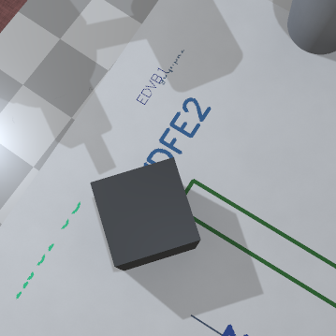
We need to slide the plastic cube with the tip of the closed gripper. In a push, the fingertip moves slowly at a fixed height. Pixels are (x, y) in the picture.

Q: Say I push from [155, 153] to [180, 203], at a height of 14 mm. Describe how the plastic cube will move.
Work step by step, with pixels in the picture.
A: In the picture, it goes mostly down.
The center of mass is at [146, 218].
The push's line passes right of the center of mass.
Pushing down, right of the center of mass, turns it clockwise.
Answer: It slides, and turns clockwise by about 40° (seen from above).
